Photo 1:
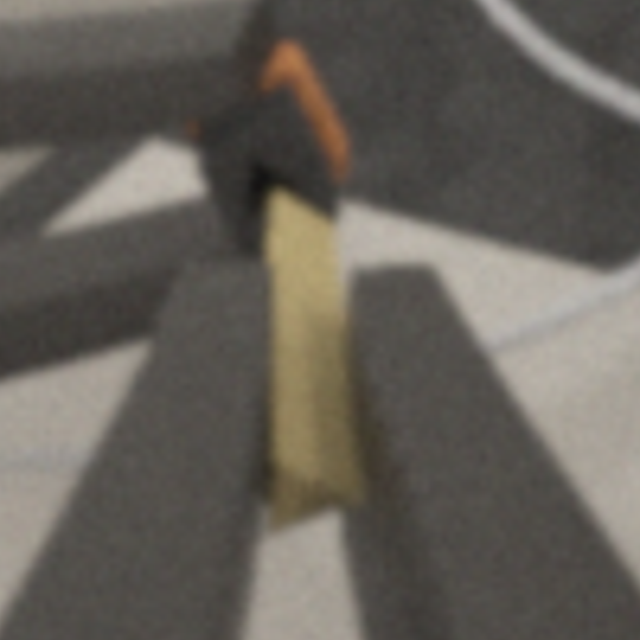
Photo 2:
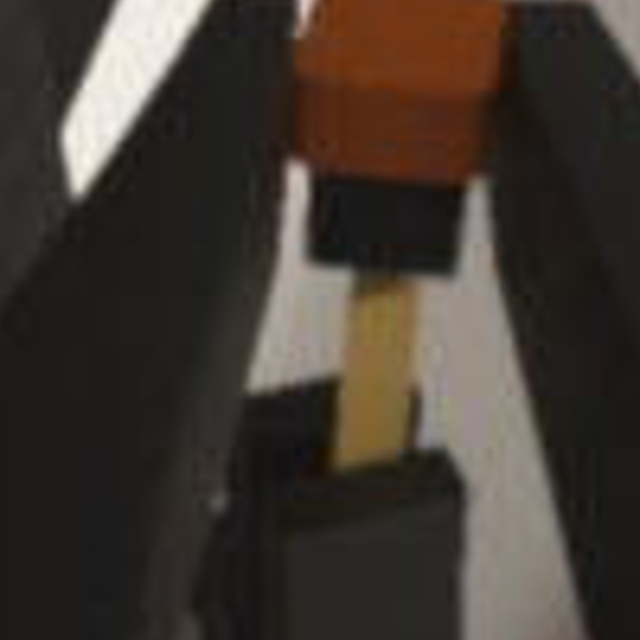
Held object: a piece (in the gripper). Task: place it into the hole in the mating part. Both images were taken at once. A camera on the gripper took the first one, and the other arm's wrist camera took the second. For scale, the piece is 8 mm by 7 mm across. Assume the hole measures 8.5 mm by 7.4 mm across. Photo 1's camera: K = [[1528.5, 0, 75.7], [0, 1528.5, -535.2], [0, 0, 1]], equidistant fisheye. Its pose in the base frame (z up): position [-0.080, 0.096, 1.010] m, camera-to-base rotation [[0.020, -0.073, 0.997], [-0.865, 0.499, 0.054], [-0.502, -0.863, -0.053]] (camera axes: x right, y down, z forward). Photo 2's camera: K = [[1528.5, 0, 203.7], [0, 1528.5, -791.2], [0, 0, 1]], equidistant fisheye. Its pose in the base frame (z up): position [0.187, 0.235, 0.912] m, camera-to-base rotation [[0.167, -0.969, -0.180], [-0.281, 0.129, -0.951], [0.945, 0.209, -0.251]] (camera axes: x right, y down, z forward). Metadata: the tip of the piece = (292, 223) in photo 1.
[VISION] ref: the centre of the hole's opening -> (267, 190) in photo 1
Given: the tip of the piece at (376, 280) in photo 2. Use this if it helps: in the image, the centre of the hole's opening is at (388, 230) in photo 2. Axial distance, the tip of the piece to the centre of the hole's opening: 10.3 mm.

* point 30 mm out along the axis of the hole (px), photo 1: (269, 301)
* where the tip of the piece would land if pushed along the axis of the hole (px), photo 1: (290, 189)
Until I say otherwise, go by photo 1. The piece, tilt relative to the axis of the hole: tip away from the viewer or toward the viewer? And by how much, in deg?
0°
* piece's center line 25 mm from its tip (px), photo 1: (296, 325)
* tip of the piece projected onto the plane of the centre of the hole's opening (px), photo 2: (381, 212)
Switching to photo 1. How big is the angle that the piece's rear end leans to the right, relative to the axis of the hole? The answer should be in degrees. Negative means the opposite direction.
0
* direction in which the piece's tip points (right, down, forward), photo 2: [-0.01, -0.99, -0.12]
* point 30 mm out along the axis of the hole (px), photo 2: (372, 410)
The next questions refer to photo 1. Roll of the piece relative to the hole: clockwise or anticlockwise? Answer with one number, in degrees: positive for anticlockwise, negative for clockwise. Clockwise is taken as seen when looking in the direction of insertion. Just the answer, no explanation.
0
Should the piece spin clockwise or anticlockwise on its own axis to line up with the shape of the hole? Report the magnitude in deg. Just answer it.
0°
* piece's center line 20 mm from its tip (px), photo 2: (366, 396)
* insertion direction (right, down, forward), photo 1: [0.11, 0.09, 0.99]
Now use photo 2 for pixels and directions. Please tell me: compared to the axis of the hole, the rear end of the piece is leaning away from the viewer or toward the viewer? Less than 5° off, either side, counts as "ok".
ok
